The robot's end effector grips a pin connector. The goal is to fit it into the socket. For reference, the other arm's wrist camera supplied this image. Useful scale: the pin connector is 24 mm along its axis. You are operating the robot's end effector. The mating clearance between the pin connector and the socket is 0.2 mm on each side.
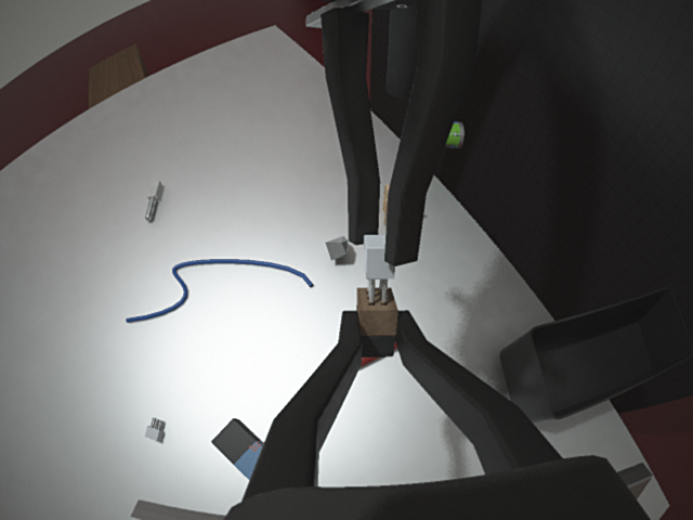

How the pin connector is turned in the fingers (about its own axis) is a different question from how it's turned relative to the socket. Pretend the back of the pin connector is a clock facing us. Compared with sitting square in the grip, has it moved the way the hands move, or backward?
It has moved the way the hands move, 30°.

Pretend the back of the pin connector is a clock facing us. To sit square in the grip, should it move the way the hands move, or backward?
It should move backward, 30°.

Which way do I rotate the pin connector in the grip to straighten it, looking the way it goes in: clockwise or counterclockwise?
counterclockwise
